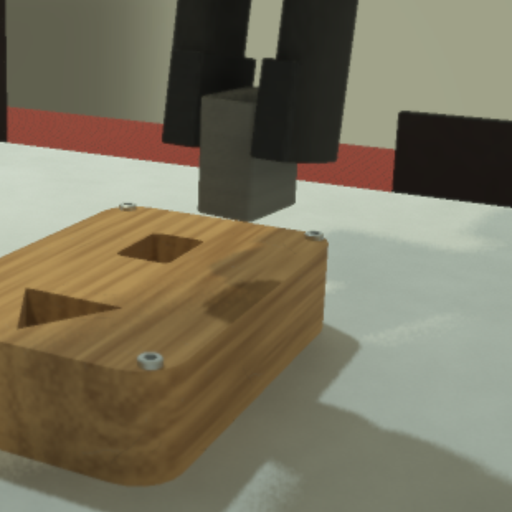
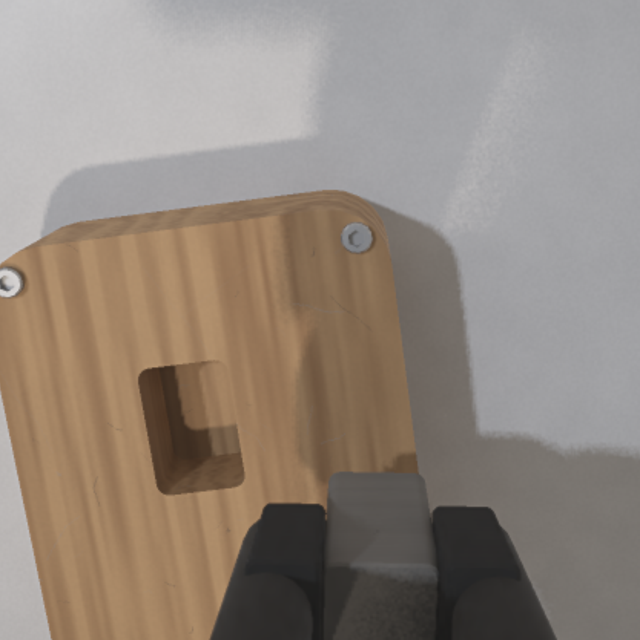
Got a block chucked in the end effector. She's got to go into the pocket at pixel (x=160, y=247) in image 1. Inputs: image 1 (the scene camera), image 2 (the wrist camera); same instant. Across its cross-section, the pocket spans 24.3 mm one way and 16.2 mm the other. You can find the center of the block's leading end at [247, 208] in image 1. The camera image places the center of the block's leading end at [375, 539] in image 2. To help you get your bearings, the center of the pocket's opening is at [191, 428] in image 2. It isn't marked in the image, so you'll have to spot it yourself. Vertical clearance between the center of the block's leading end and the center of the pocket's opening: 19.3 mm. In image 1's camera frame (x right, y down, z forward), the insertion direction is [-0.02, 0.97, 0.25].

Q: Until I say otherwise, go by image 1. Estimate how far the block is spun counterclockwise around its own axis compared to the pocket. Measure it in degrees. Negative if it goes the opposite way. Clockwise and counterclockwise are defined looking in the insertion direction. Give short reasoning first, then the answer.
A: Across its leading end, its midline runs from [221, 203] to [273, 213]
Matched to the pocket, that would run from [219, 203] to [275, 212]
So it's rolled about 9° clockwise
Final answer: -9

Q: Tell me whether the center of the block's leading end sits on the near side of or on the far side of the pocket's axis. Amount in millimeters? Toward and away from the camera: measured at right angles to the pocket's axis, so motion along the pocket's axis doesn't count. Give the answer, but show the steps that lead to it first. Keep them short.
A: Image 1: leading end at [247, 208], pocket at [160, 247]
Image 2: leading end at [375, 539], pocket at [191, 428]
Let g be the gap along the axis, d the offset away from image 1's camera, and s the offset to the right in image 1
s ≈ 22.1 mm
In image 1 it looks 10.3 mm out along the axis: 0.95 g + 0.3 d - 0.01 s = 10.3
In image 2 it looks 34.3 mm across the axis (right is positive): -0.83 d + 0.56 s = 34.3
Solving: g = 19.4 mm, d = -26.4 mm
Final answer: near side, 26.4 mm

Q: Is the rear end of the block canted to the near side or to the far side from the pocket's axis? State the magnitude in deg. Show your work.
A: Leading end at [247, 208]
20 mm back along its center line: [250, 127]
If it were straight, that would be at [250, 127]
The difference has a component of 0.0 px to the far side
At about 0.78 px/mm, that's 0.0 / 0.78 = 0.0 mm
Its rear end leans asin(0.0 / 20) = 0° that way
Final answer: 0°
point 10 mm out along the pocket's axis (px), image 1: [161, 212]
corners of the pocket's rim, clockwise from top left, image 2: [135, 369], [226, 358], [246, 486], [158, 496]
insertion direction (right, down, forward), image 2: [0.00, -0.17, 0.99]
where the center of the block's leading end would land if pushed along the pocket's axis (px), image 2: [373, 486]
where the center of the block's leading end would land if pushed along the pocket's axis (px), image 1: [243, 282]

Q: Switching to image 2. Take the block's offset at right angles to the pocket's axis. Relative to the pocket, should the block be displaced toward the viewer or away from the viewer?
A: Toward the viewer

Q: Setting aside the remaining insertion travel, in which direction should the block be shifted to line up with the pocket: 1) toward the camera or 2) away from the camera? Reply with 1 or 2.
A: 1
